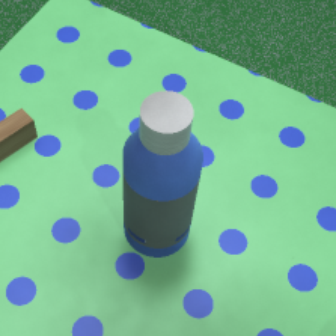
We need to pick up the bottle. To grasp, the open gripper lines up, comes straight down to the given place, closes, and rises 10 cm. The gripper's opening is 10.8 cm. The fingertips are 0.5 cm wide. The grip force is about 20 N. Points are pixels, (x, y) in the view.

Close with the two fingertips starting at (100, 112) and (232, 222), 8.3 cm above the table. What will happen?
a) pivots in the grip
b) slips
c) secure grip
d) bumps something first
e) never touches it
c
